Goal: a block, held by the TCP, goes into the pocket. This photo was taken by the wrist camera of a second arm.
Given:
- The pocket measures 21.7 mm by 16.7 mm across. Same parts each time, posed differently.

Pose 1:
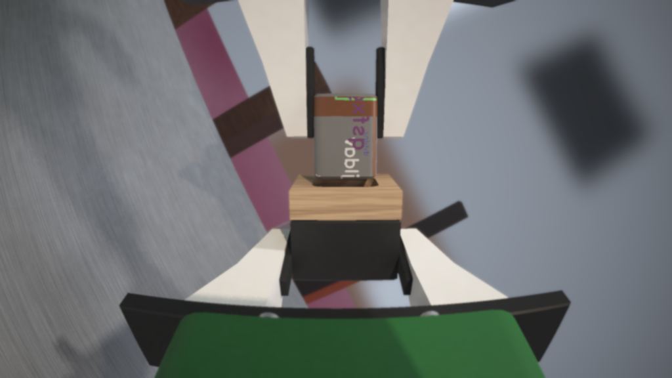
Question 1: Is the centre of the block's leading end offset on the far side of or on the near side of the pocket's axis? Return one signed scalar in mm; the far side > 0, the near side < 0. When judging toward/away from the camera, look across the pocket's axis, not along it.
0.0
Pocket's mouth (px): [344, 181]
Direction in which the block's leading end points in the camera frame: [0.00, 0.98, 0.21]

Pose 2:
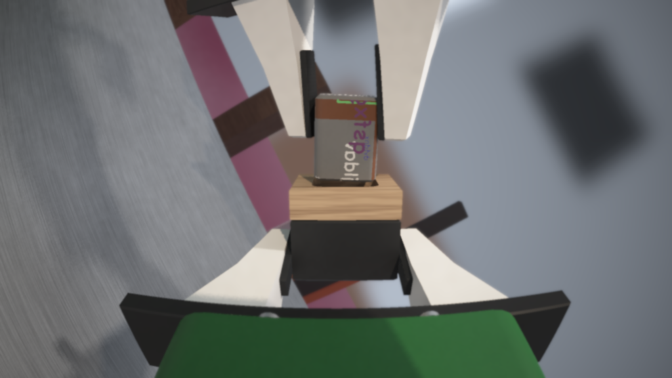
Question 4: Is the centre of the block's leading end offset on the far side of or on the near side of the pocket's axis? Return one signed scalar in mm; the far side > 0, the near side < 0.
0.2
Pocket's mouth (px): [344, 181]
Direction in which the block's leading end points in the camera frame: [-0.03, 0.95, 0.31]

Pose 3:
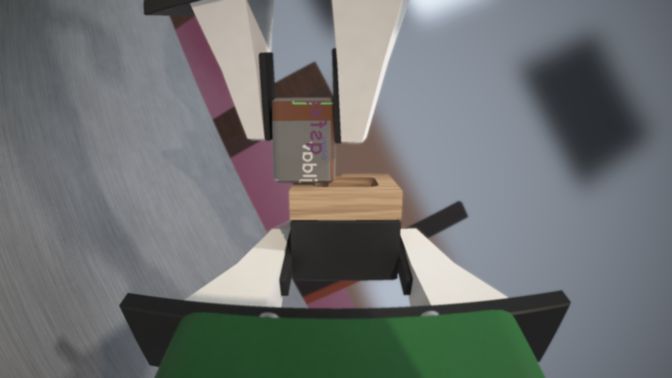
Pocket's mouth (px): [344, 181]
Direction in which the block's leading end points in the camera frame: [-0.01, 0.97, 0.25]

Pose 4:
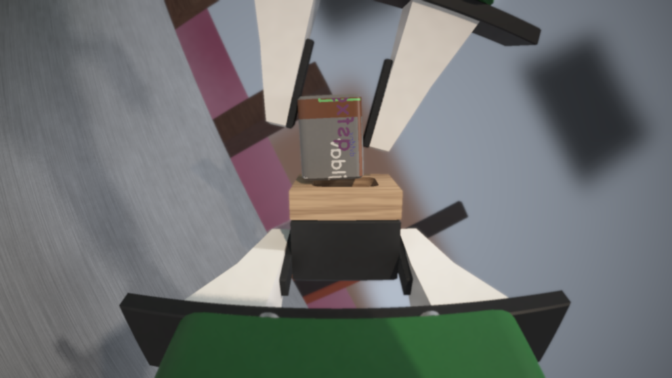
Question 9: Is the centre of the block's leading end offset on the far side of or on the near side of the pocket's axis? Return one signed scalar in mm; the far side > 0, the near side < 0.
0.5
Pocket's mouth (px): [344, 181]
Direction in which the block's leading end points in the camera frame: [0.04, 0.97, 0.26]

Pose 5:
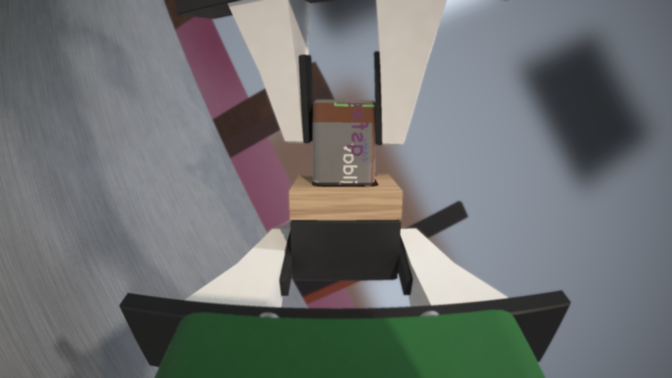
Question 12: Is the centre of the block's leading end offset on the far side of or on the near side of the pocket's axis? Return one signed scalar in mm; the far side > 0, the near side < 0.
-0.1
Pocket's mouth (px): [344, 181]
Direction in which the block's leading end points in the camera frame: [-0.01, 0.98, 0.21]
